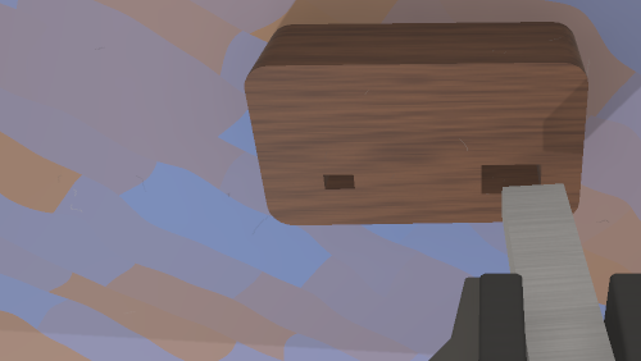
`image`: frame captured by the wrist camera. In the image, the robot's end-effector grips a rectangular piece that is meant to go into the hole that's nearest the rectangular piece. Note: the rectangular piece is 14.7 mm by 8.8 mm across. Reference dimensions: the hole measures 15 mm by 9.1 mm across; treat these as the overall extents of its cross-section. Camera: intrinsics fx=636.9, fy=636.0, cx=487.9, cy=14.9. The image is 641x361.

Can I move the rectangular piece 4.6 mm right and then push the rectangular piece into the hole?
Not yet. That move goes the wrong way. Swing the rectangular piece's rear end 4° left, pivoting on its leading end. Move the rectangular piece 4.6 mm left. Then slide it straight in.

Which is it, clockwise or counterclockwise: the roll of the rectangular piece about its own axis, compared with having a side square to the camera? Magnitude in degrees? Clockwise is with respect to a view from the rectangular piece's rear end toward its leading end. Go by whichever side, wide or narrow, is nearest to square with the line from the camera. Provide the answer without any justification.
clockwise, 11°
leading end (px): [532, 200]
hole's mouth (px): [511, 179]
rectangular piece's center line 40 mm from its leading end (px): [564, 346]
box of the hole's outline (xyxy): [481, 164, 541, 194]
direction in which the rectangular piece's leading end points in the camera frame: [-0.08, -0.41, 0.91]
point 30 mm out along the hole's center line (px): [519, 274]
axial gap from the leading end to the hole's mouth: 7.6 mm
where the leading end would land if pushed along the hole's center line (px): [529, 179]
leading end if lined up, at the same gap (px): [513, 200]
